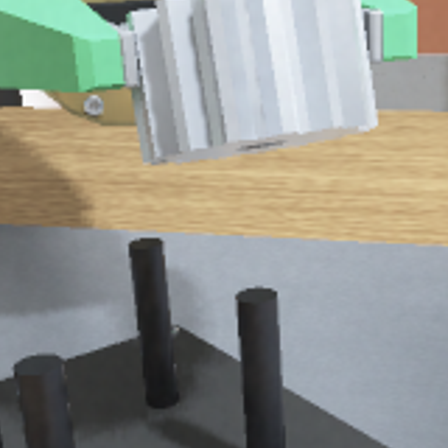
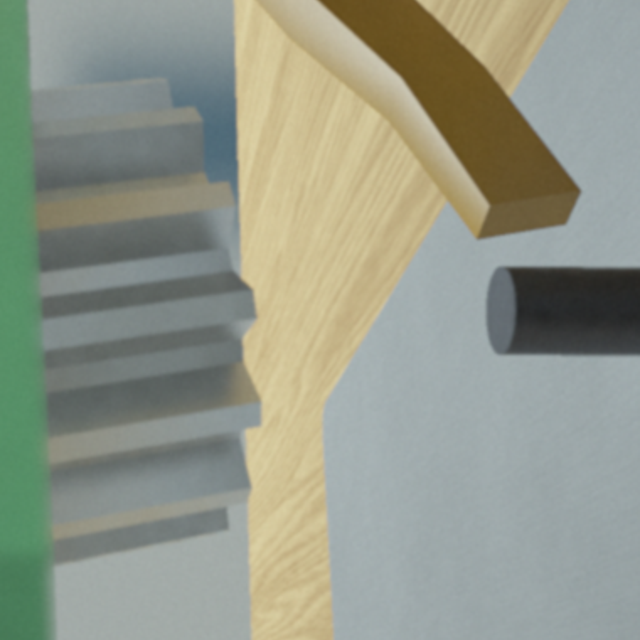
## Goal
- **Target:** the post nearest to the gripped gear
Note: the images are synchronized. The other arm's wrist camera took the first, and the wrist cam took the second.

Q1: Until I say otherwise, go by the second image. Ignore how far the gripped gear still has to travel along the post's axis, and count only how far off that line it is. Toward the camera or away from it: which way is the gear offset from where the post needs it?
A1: Away

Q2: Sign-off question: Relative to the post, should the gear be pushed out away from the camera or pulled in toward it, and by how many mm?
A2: In toward the camera, 3.1 mm

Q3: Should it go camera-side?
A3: Yes.

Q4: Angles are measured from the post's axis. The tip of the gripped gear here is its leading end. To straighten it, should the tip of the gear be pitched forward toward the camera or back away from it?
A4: The tip should be pitched forward toward the camera.

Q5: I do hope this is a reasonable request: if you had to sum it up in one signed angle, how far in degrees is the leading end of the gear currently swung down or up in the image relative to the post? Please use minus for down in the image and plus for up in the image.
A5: +8°

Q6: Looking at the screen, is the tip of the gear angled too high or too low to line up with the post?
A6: Too high

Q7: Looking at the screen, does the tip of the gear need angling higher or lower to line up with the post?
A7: Lower
